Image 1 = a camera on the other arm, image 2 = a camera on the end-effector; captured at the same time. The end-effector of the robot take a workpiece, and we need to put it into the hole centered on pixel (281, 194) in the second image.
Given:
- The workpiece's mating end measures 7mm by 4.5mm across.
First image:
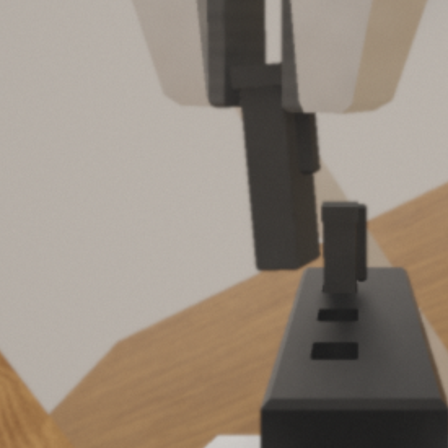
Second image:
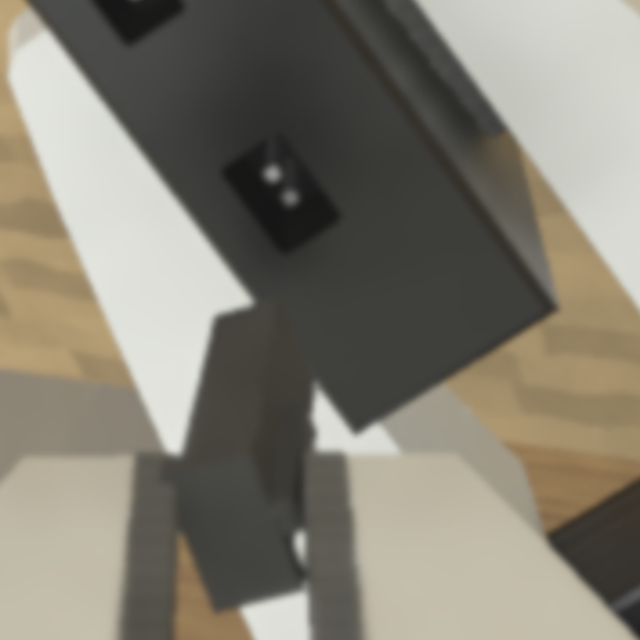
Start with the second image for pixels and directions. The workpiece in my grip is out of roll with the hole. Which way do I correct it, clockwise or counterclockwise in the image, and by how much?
Counterclockwise, by 15.8°.

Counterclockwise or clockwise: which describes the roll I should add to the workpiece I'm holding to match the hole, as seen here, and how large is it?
Counterclockwise, 15.8°.

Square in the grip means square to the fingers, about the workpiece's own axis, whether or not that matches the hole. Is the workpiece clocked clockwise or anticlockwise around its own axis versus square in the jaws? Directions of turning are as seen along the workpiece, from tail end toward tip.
Anticlockwise

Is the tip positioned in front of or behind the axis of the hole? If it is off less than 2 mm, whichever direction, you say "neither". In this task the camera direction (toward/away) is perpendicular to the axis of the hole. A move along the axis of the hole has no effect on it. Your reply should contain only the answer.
Behind

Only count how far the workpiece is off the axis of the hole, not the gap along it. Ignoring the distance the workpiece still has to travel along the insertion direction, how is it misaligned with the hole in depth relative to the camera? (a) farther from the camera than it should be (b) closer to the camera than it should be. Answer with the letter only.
a

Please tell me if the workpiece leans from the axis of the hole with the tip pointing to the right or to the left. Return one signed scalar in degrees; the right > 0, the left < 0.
+3.8

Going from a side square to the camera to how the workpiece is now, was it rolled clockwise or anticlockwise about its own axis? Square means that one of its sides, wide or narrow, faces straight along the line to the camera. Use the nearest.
Anticlockwise

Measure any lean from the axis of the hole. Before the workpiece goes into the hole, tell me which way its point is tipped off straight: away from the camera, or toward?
Toward

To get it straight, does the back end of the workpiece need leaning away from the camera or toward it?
Toward the camera
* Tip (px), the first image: (289, 264)
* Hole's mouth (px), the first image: (334, 350)
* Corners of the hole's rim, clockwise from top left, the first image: (312, 341), (358, 341), (358, 360), (309, 360)
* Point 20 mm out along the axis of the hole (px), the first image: (334, 156)
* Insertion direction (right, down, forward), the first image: [0.00, 1.00, 0.08]
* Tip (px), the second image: (265, 353)
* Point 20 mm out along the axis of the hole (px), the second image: (275, 332)
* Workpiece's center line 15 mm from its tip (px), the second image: (239, 490)
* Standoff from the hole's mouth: 9.7 mm
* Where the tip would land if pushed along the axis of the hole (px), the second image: (268, 285)
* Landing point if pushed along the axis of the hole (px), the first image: (289, 362)
